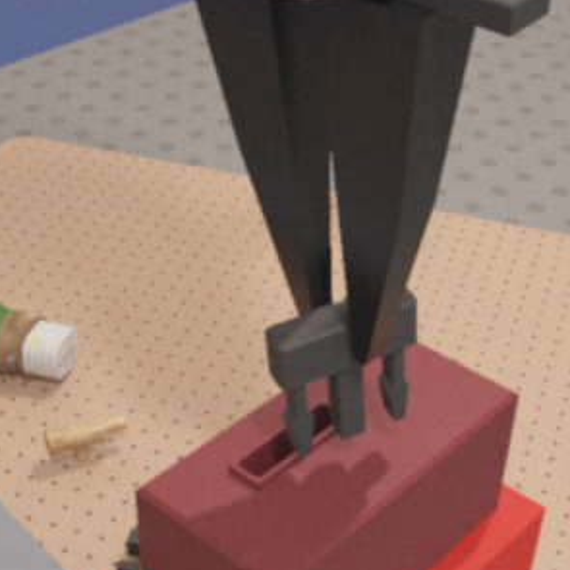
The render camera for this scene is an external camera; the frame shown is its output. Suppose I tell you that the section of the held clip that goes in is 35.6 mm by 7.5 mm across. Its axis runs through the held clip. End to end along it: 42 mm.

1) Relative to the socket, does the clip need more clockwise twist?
No.
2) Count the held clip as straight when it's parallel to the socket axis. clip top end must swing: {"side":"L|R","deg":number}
{"side":"R","deg":5}
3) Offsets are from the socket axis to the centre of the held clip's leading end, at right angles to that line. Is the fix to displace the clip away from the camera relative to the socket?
Yes
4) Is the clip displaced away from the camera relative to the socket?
No
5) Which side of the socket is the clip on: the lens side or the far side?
the lens side
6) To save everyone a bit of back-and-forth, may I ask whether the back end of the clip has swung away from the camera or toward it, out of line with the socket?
Toward
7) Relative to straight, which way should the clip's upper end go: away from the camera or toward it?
Its upper end should go away from the camera.
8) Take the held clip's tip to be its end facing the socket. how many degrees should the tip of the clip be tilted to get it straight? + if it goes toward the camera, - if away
+5°
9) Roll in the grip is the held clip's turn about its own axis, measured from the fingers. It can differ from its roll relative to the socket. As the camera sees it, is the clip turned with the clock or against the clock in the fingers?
with
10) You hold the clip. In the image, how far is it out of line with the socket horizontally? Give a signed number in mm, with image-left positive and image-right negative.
-15.5 mm
